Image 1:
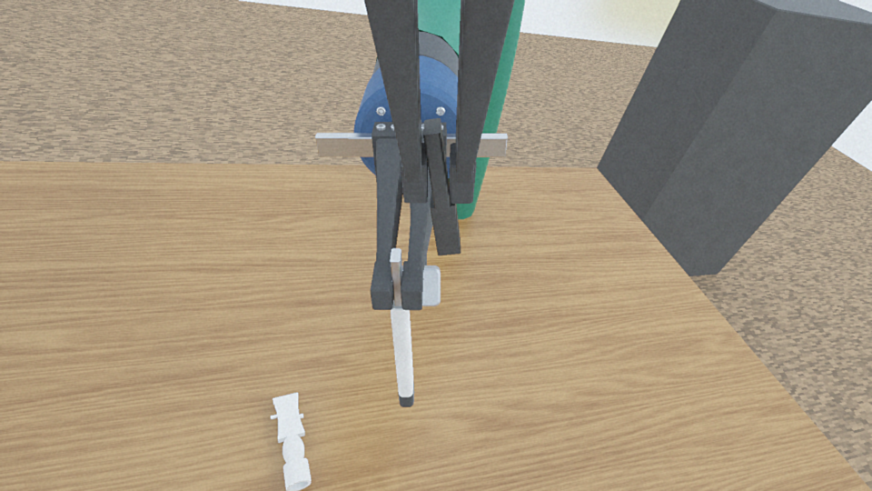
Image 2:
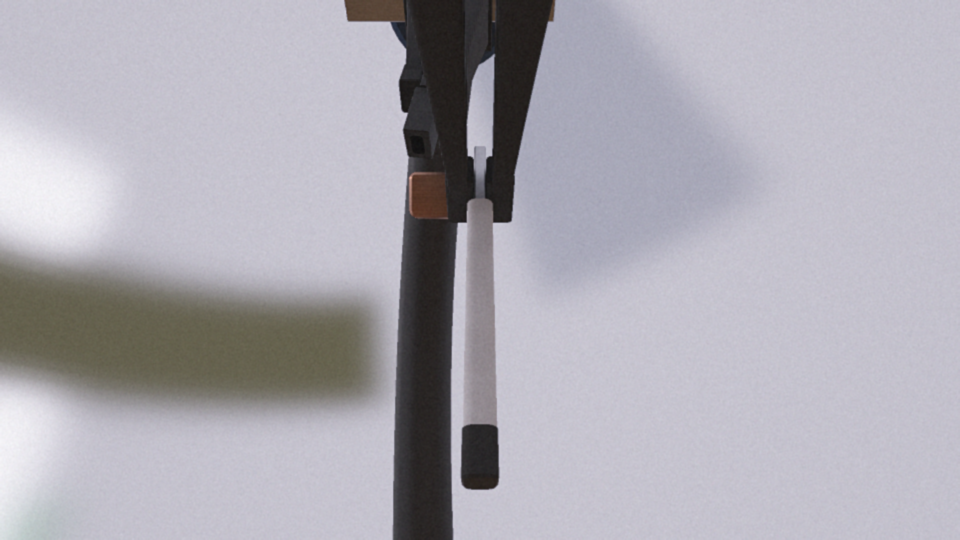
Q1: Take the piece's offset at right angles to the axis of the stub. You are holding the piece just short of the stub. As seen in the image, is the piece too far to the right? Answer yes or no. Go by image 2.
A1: No
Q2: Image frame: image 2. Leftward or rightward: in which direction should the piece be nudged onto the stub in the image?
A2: Rightward
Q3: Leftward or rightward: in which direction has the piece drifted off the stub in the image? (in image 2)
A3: Leftward
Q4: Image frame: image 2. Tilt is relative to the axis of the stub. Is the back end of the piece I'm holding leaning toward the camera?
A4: Yes.
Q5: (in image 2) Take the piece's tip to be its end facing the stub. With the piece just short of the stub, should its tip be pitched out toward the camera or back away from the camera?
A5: Out toward the camera
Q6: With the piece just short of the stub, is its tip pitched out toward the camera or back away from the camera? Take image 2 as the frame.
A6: Back away from the camera
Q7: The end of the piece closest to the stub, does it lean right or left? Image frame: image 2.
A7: It leans left.
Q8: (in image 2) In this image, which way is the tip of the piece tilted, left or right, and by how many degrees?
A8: Left, 7 degrees
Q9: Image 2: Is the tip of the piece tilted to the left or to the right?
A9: The tip is tilted to the left.
